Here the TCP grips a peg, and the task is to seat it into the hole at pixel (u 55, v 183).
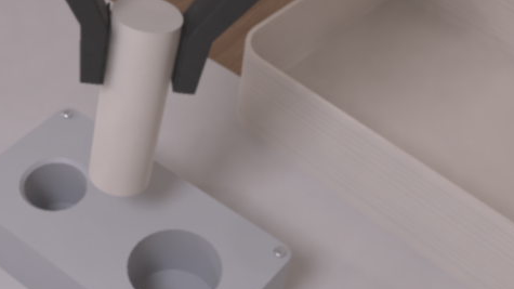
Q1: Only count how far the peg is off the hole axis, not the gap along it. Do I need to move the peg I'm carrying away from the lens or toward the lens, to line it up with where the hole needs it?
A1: I need to move it away from the lens.
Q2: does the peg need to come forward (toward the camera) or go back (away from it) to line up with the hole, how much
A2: back, 21.2 mm
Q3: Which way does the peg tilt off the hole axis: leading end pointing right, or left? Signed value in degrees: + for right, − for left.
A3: -10
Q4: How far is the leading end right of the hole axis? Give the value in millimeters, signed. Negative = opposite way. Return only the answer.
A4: 29.6
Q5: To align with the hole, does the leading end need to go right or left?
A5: left
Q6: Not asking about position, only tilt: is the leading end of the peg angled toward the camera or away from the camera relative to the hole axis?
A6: toward
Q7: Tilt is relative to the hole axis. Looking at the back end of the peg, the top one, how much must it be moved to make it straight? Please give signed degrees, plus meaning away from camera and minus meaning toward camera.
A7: -7°
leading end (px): (119, 175)
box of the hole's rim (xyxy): [23, 160, 86, 208]
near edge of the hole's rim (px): (56, 208)
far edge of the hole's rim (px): (53, 160)
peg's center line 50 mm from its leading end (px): (135, 81)
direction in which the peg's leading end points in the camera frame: [-0.19, 0.69, 0.70]
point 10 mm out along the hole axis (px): (53, 169)
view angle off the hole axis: 41°
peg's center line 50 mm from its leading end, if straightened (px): (115, 91)
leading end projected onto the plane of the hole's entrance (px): (120, 212)
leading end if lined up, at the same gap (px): (49, 146)
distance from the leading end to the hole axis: 36.4 mm
